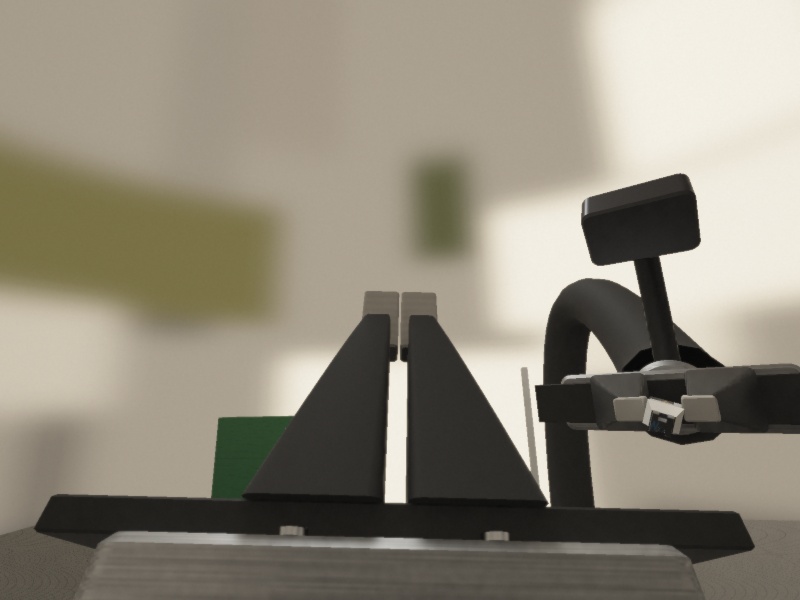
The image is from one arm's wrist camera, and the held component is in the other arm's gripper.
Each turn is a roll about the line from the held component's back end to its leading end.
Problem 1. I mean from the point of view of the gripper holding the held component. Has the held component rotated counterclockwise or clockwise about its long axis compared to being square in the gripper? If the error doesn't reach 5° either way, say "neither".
Counterclockwise
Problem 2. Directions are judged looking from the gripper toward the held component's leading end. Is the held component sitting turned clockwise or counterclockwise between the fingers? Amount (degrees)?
Counterclockwise, 19°
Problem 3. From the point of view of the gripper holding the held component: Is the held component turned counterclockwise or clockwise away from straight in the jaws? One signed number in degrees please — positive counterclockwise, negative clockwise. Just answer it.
19
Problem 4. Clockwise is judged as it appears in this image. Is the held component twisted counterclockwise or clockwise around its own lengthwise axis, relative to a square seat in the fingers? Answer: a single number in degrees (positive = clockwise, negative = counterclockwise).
19
